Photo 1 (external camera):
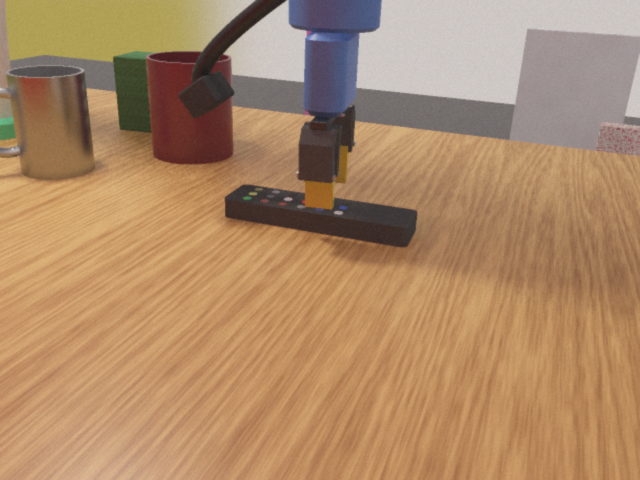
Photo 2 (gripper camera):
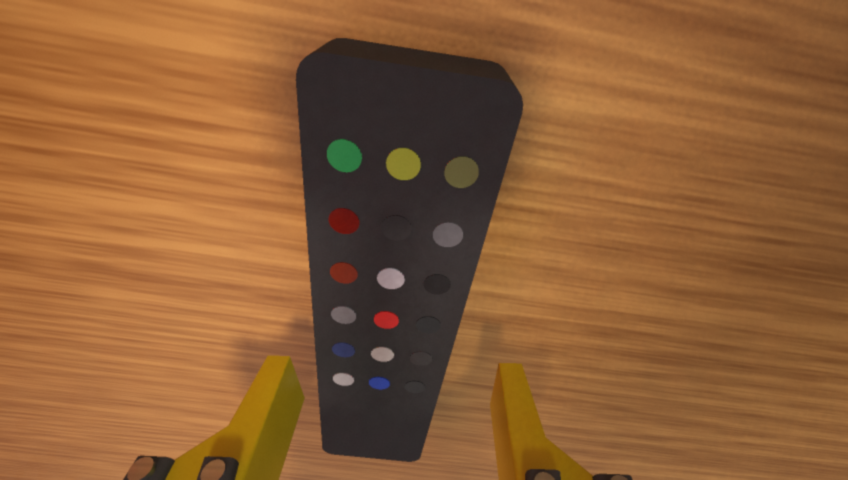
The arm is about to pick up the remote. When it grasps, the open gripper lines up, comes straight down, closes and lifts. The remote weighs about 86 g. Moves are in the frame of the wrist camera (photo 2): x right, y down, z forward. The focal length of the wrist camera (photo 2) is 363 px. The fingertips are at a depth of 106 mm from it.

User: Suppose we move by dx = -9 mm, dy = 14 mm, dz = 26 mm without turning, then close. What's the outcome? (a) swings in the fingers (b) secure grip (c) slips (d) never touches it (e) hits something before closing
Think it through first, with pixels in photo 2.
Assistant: Open fingertips: (298, 388) and (454, 394)
Their height above the table: 13 mm
Way in: clear.
The fingers overlap it by 4 mm from their tips.
Width at the pads: 43 mm
Once gripped, the pads press on it about 10° from head-on.
Weight: about 86 g
Center of mass: (386, 324), 31 mm horizontally from the middle of where it's gripped
The pads can hold that.
Answer: b
